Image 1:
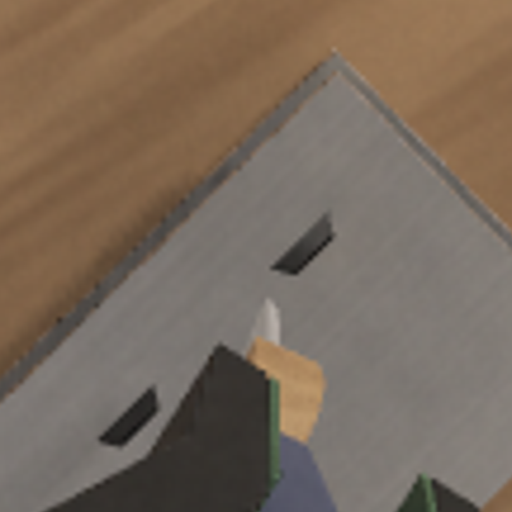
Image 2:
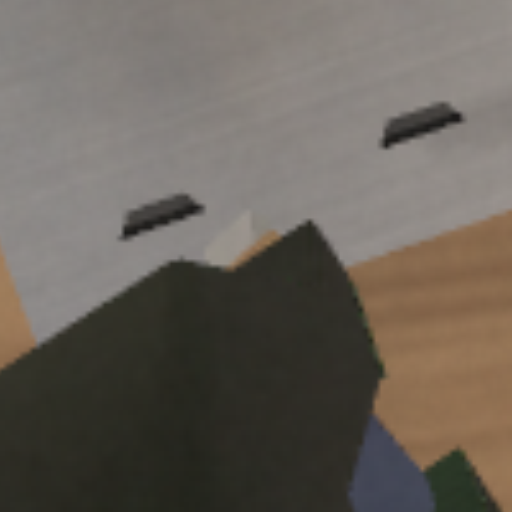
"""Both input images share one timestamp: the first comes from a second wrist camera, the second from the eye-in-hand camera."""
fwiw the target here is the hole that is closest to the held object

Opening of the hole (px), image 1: [307, 248]
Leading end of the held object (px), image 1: [260, 331]
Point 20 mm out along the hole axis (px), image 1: [306, 305]
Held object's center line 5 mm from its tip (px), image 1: [260, 350]
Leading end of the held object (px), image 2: [231, 236]
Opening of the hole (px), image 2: [159, 213]
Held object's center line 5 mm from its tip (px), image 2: [234, 253]
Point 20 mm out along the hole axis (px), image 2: [162, 295]
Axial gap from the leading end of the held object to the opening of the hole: 12.5 mm
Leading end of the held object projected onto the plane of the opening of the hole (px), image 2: [225, 189]
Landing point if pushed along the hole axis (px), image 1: [263, 293]
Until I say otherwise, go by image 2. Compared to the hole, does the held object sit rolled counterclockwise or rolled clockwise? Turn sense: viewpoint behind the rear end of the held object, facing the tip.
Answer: Counterclockwise
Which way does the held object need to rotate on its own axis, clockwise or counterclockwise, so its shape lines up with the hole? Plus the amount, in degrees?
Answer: 22° clockwise
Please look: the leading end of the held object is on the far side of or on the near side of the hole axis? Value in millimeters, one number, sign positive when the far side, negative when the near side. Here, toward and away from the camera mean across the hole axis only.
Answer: -1.8
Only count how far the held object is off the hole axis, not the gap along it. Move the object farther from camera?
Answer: Yes
